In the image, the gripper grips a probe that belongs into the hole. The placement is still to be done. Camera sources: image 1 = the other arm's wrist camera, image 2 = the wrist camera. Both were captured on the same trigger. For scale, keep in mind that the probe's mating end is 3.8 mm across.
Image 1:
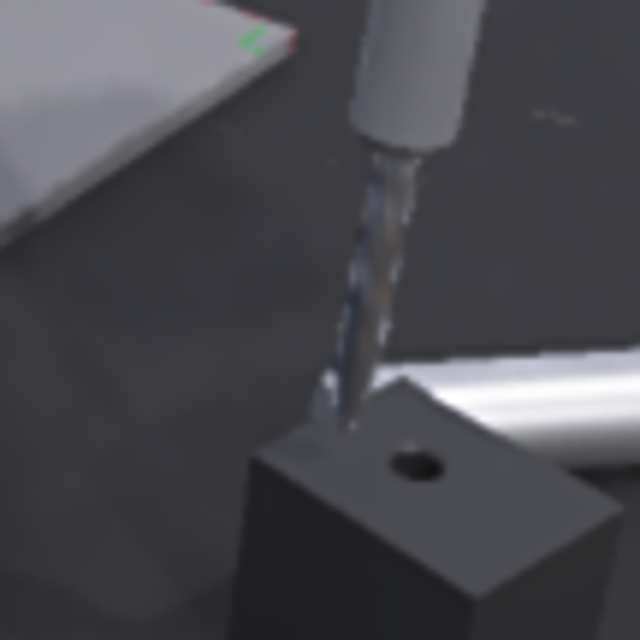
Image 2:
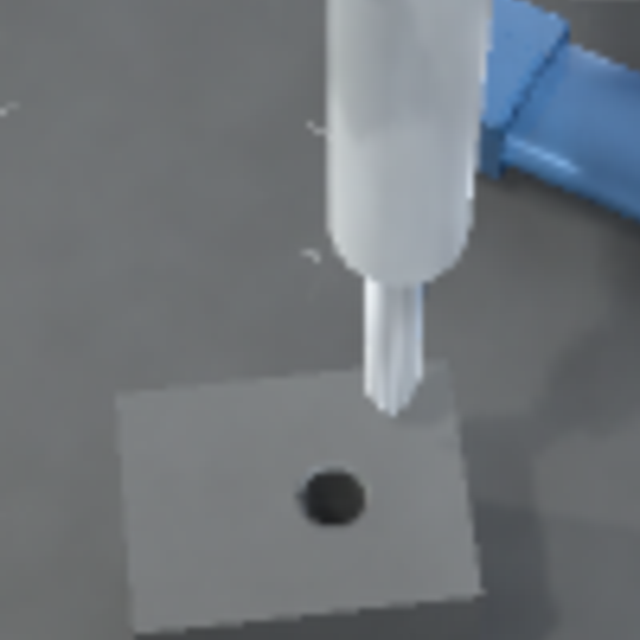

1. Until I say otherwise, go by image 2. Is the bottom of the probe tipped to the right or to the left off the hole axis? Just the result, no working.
Left
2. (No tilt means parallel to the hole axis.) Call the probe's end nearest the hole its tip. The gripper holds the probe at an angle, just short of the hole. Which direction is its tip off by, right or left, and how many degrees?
Left, 2 degrees
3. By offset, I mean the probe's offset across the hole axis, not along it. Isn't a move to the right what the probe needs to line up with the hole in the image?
No
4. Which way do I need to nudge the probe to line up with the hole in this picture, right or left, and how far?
Left, 4.5 mm
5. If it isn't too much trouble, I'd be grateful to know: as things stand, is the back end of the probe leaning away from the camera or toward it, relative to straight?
Toward
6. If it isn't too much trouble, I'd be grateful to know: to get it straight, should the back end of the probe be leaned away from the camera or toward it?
Away
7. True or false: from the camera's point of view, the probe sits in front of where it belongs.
False
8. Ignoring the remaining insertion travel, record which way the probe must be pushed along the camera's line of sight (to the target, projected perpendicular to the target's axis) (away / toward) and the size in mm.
Toward, 5.1 mm
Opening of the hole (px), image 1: [417, 462]
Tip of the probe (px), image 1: [343, 430]
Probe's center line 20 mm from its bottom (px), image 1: [383, 229]
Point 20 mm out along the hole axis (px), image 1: [449, 271]
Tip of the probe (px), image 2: [389, 415]
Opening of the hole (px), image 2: [333, 495]
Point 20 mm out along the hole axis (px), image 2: [323, 361]
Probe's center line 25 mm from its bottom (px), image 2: [397, 259]
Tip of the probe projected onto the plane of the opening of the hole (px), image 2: [390, 432]
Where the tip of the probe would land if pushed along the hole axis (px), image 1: [339, 456]
